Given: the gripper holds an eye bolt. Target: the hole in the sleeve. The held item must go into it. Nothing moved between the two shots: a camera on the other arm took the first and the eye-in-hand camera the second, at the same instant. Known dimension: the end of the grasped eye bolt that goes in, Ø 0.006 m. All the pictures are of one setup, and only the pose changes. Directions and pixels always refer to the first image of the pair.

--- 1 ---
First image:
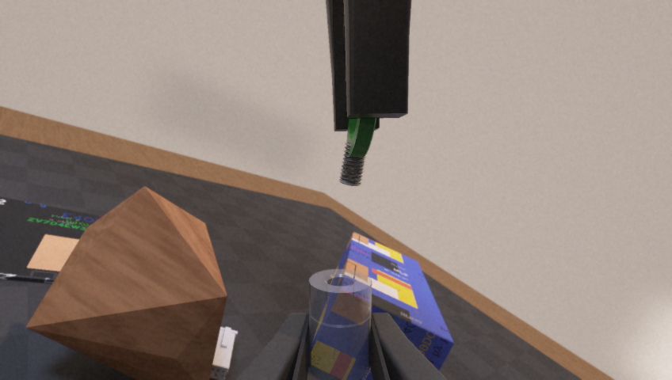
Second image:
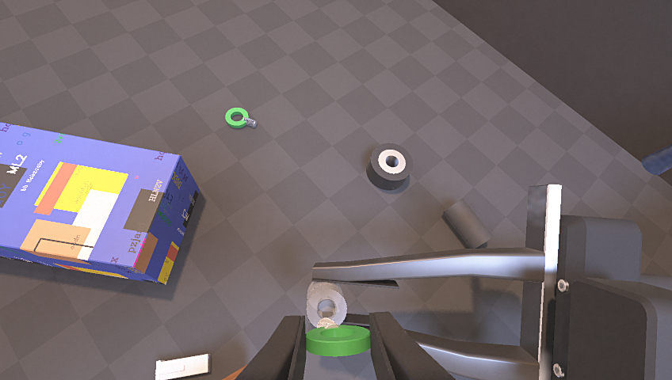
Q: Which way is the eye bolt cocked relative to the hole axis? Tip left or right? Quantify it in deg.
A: 9 deg left

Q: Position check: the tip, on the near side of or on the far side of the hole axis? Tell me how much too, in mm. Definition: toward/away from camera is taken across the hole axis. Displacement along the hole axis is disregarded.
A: 1.9 mm to the far side

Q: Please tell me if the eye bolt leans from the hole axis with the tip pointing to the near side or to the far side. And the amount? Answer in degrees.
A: 10 deg to the far side
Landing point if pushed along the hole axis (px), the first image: (348, 277)

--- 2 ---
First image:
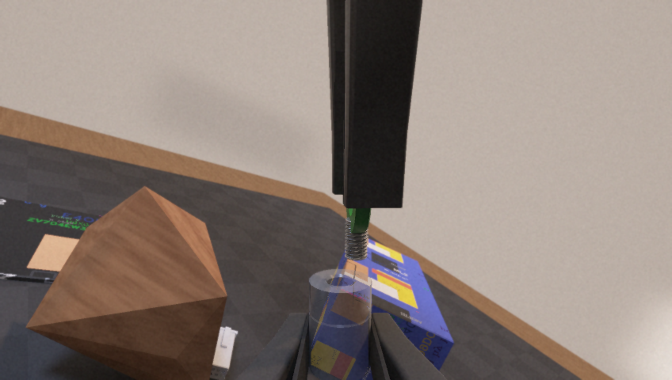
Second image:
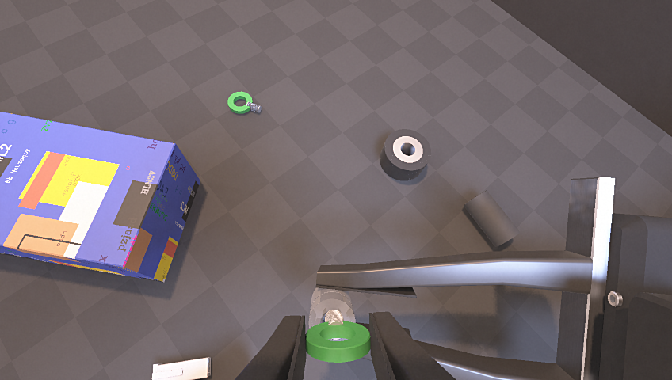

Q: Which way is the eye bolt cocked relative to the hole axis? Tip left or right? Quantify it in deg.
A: 0 deg

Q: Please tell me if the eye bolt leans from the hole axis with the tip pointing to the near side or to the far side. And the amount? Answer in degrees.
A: 3 deg to the far side
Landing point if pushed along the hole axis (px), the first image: (355, 280)

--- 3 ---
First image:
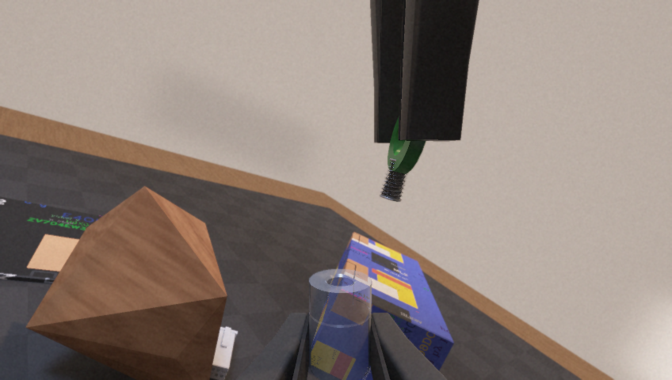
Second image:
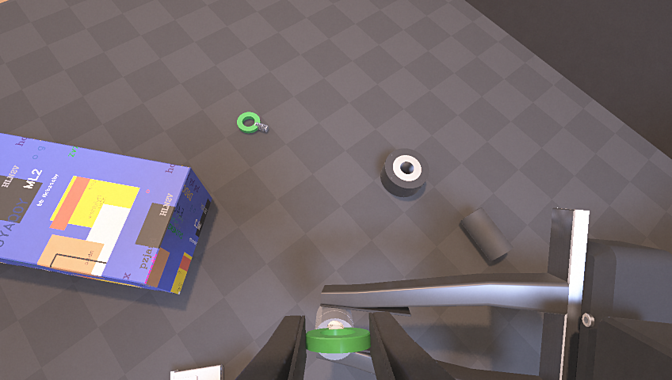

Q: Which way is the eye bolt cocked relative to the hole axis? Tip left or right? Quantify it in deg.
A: 14 deg left

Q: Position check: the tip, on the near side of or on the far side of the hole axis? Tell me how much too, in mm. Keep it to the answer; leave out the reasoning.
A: 2.4 mm to the far side
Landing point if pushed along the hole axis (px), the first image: (387, 278)

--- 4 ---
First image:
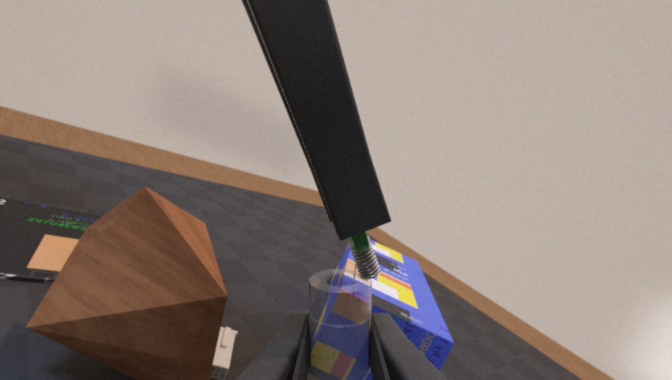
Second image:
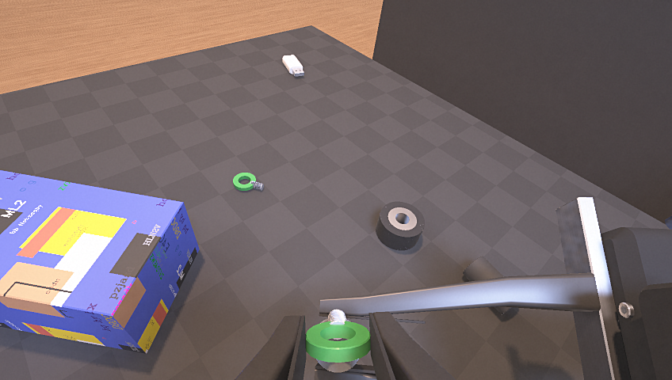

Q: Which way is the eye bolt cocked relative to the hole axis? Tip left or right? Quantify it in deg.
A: 20 deg right

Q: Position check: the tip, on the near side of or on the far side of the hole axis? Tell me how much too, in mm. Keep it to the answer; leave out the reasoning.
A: 1.5 mm to the far side
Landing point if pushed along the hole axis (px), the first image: (370, 278)

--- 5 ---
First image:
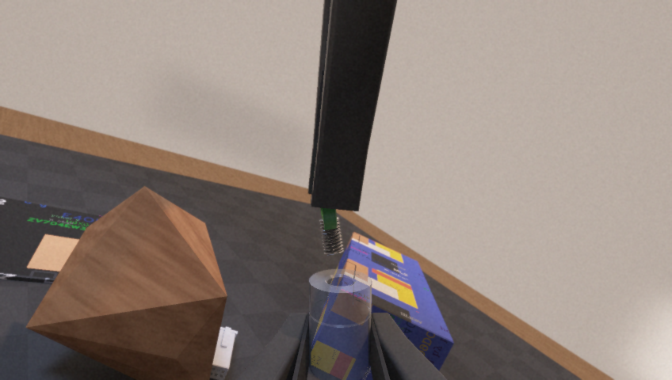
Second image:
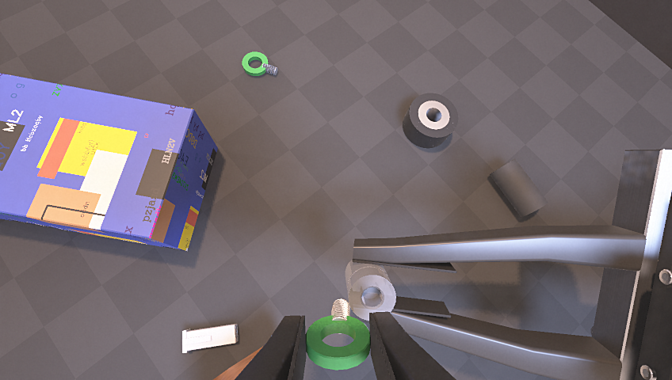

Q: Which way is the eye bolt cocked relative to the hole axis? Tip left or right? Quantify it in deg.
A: 9 deg right

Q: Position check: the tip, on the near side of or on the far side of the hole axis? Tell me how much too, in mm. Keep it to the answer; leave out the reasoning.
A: 10.7 mm to the far side

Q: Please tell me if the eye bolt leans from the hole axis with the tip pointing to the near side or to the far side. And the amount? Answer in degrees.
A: 5 deg to the near side
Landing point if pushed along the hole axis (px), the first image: (333, 265)

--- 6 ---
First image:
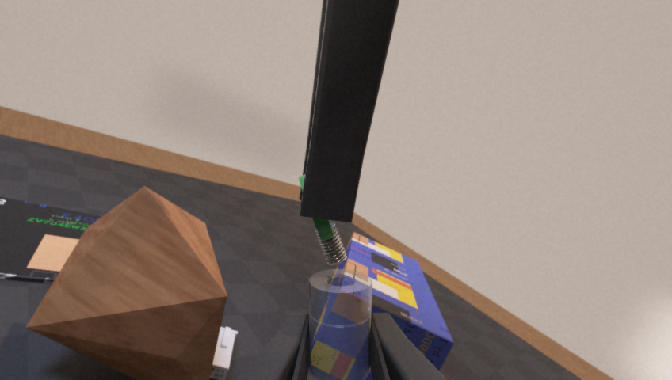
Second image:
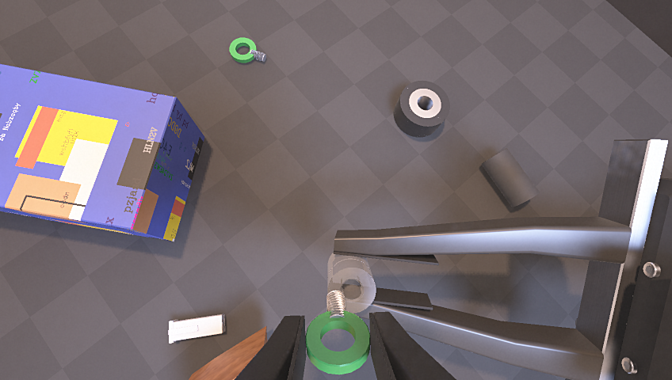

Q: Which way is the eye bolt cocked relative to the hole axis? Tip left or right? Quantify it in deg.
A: 21 deg right

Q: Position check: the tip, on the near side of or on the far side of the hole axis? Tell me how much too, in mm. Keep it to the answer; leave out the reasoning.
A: 5.5 mm to the far side

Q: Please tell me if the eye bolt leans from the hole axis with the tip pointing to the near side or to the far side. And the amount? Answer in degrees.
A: 3 deg to the far side
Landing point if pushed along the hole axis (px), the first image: (337, 272)
